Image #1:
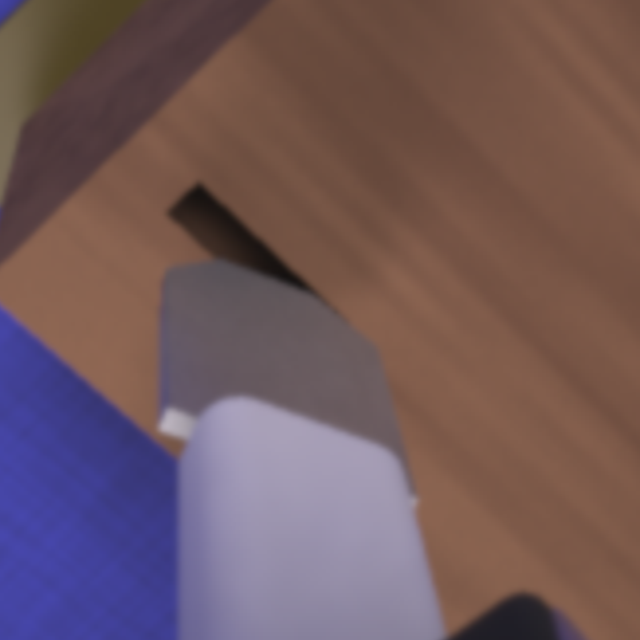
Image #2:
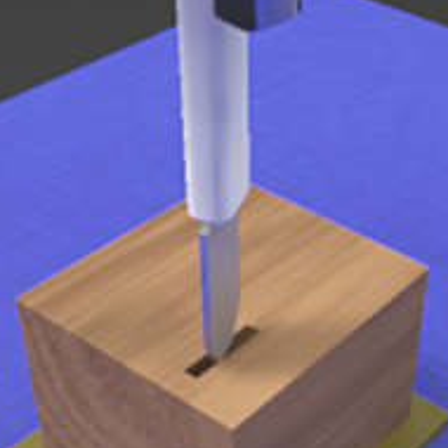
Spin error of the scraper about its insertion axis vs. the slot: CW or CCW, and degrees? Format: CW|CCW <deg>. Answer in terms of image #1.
CCW 22
